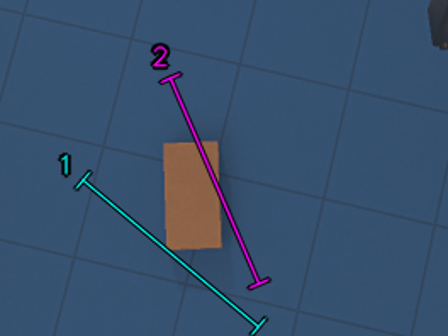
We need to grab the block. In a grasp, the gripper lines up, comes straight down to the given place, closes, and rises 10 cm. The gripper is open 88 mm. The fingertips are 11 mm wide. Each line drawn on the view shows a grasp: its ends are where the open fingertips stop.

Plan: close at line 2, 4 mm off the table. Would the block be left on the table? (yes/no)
yes
